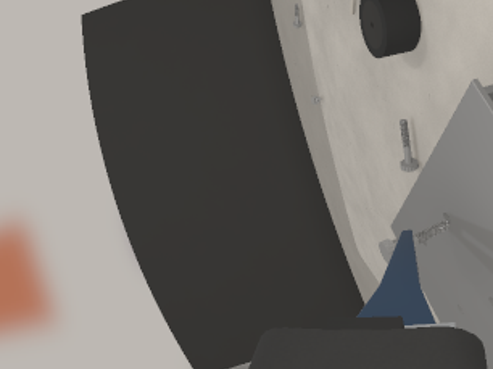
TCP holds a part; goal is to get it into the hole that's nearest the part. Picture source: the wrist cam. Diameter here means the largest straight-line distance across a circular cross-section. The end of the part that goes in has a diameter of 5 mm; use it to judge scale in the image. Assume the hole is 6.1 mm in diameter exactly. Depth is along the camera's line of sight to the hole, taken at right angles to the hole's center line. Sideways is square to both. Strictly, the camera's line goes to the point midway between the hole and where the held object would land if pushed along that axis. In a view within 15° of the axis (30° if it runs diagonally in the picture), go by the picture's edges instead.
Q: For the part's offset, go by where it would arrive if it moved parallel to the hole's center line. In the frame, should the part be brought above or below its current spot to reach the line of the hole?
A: Above

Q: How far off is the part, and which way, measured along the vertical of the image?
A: 2.6 mm toward the bottom

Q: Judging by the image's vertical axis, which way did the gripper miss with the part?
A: Down
